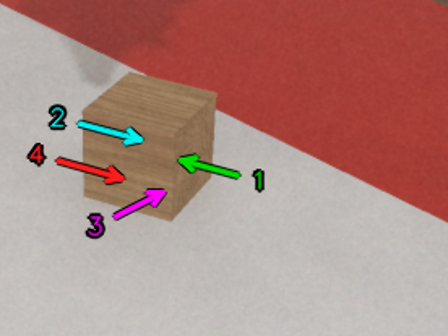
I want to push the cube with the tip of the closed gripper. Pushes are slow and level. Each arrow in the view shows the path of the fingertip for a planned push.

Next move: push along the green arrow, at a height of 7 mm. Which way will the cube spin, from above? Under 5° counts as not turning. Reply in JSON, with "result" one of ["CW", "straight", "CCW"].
{"result": "CCW"}
